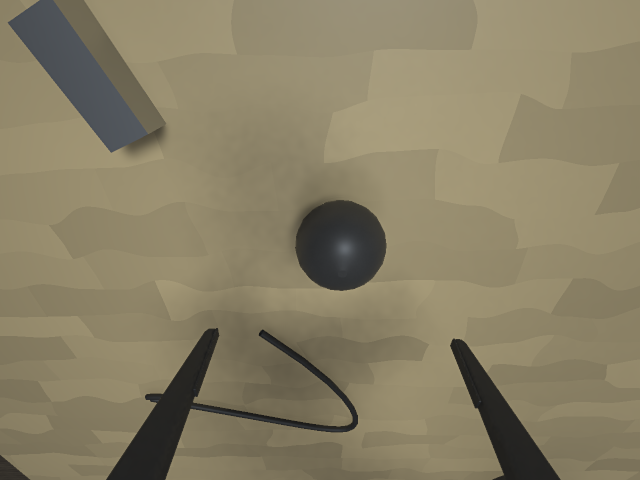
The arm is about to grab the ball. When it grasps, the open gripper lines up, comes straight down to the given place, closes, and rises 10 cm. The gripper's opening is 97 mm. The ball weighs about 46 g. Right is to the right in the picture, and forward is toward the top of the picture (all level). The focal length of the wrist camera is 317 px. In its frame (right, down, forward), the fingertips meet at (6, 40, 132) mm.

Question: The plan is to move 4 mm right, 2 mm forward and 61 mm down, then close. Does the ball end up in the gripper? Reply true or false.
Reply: true
